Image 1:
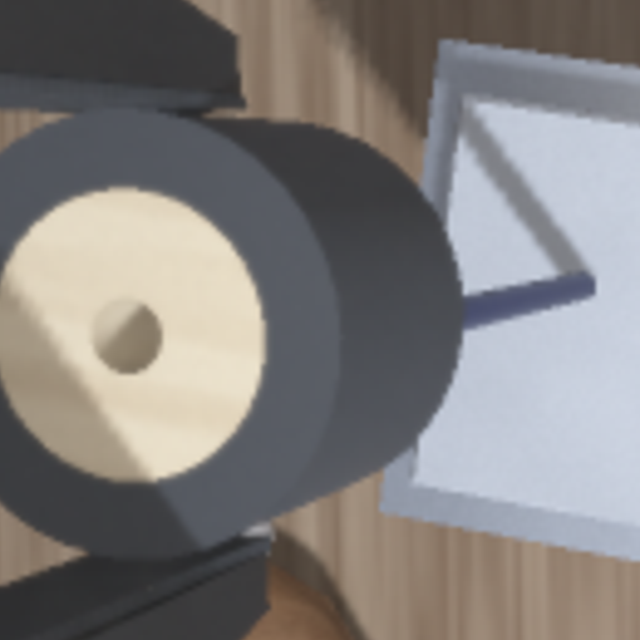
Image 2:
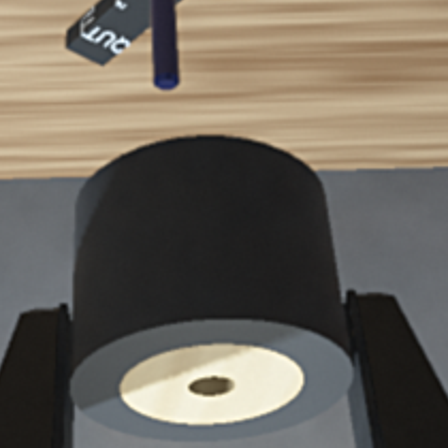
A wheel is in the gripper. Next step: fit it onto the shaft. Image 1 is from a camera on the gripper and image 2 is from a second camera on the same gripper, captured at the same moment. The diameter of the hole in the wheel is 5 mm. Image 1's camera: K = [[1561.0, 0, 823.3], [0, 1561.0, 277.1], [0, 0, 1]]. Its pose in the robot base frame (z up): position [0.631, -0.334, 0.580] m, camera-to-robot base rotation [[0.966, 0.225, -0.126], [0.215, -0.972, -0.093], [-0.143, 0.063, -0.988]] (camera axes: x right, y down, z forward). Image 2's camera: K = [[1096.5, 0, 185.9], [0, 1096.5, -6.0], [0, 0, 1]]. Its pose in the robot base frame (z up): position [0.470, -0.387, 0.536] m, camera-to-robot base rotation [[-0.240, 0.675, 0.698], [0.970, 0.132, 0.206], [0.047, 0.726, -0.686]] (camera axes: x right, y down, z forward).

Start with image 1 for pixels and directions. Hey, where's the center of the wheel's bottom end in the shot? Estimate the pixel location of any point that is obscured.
x=289, y=308
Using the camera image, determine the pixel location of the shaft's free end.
x=402, y=327
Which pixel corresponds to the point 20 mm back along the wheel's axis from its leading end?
x=143, y=333
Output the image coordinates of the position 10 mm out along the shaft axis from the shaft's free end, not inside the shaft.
x=353, y=338
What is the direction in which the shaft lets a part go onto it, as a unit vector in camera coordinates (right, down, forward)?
[0.14, -0.06, 0.99]
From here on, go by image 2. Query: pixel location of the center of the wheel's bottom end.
x=200, y=204
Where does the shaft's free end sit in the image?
x=166, y=85
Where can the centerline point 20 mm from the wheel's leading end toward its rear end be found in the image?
x=210, y=369
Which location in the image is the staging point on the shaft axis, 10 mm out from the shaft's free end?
x=169, y=149
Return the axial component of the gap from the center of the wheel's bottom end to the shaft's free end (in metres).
0.0188 m
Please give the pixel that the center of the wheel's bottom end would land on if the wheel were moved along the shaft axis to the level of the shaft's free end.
x=192, y=79
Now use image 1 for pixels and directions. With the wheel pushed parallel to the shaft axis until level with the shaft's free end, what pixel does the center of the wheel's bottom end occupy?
x=389, y=291
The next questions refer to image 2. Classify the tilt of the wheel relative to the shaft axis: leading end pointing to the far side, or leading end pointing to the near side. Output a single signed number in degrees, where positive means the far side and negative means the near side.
0
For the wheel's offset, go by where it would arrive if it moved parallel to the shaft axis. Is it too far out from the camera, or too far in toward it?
Too far in toward the camera, 1.0 mm.
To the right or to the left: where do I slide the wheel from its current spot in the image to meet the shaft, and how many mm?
To the left, 3.3 mm
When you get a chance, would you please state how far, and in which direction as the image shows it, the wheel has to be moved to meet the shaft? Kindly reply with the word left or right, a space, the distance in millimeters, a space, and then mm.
left 3.3 mm
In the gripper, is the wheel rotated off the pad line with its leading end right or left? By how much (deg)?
0 deg
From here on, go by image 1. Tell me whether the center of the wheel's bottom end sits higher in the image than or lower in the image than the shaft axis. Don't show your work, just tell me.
Higher
